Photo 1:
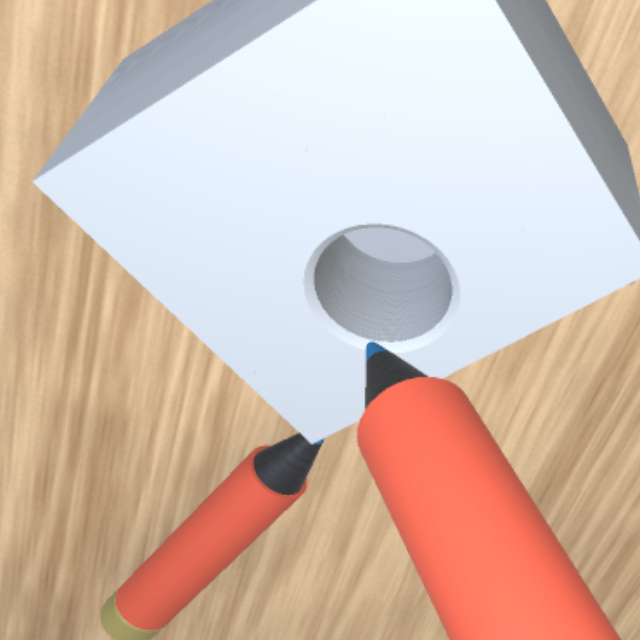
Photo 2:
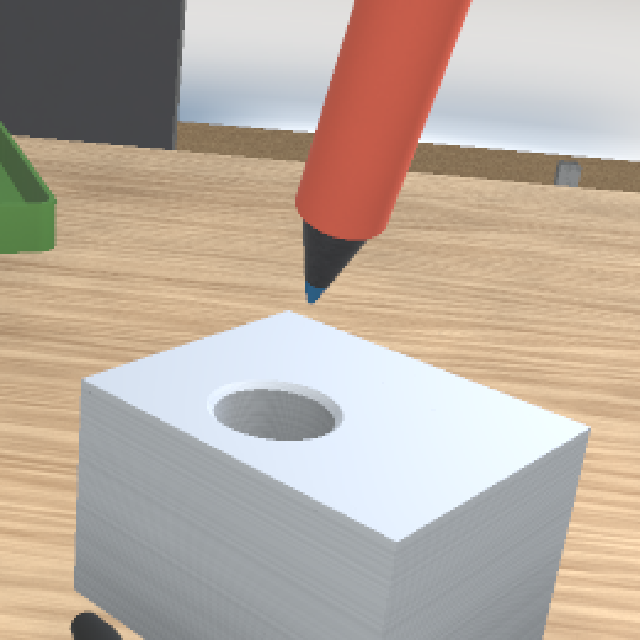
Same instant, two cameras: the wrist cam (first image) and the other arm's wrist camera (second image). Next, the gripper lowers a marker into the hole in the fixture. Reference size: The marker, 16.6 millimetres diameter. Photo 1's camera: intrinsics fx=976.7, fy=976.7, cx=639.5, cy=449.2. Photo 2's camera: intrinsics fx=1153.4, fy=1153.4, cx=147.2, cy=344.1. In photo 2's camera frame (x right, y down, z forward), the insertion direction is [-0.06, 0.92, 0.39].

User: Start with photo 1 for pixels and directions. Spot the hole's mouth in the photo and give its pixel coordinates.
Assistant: (383, 291)

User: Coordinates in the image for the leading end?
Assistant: (371, 346)

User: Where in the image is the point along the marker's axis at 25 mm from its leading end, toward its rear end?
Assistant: (423, 440)

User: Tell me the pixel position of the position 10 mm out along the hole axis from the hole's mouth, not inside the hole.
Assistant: (378, 324)

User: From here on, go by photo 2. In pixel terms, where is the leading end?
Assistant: (310, 301)

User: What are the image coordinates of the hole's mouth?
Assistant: (274, 408)

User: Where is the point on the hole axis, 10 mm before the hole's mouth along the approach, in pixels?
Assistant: (279, 361)

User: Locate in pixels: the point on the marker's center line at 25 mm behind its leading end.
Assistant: (346, 194)

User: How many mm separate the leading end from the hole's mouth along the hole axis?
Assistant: 22 mm

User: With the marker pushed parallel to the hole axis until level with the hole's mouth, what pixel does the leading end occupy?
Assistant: (297, 408)

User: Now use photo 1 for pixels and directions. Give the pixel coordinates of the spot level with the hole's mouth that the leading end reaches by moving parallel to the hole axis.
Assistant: (383, 269)

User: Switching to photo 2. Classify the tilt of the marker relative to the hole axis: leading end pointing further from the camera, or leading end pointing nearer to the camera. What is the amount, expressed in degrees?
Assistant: further, 19.6°

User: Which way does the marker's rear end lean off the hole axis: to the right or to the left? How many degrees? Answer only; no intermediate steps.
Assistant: right, 9.1°

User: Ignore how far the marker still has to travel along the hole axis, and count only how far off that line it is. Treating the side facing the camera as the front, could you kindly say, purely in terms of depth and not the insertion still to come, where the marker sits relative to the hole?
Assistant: Behind it

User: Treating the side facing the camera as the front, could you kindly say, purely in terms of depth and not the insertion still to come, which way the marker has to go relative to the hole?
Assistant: Toward the front
